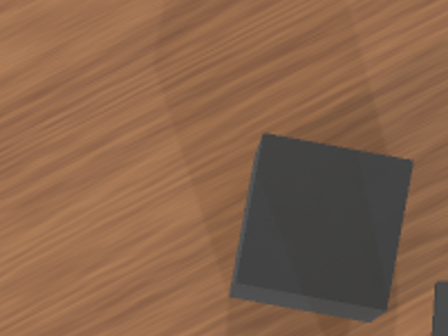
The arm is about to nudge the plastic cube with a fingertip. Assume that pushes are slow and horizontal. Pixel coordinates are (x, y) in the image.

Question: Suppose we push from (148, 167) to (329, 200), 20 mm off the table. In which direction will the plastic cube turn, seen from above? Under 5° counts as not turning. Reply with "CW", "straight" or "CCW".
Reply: CW
